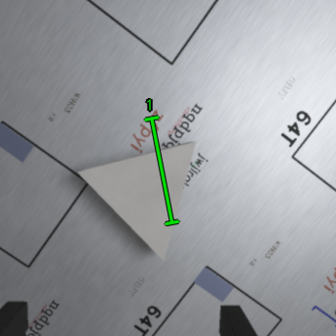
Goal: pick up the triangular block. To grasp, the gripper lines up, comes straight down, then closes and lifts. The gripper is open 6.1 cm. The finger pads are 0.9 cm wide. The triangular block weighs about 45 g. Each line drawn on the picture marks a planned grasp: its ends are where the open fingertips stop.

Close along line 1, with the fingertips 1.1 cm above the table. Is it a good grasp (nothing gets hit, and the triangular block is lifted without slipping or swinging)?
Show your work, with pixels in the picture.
Open fingertips: [151, 118] and [172, 222]
Way in: a finger hits the triangular block at [172, 228].
Answer: No
